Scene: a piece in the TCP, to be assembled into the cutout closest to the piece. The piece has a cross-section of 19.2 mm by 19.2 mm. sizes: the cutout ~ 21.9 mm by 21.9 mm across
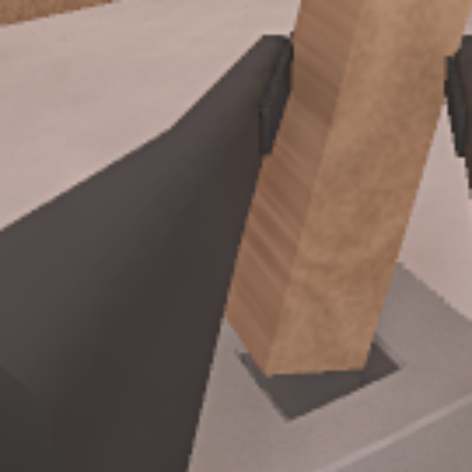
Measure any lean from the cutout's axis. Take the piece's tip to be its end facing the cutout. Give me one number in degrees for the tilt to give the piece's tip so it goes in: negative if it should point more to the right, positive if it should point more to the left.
-25°

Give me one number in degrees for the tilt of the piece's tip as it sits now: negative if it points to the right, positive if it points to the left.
+25°

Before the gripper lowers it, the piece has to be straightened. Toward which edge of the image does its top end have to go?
Left

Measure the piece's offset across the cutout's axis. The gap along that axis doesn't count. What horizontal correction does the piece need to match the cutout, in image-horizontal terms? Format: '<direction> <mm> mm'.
right 4 mm

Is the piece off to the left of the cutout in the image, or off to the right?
It's off to the left.

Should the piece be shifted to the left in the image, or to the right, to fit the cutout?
It should be shifted to the right.

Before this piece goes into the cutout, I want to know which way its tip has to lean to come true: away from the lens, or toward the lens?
Away from the lens

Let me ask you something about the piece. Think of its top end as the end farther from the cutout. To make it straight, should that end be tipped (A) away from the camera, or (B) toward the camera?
B

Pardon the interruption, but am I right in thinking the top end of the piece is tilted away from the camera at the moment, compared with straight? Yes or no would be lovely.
Yes

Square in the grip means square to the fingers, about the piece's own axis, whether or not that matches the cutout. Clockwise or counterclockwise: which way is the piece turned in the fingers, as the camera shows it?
counterclockwise
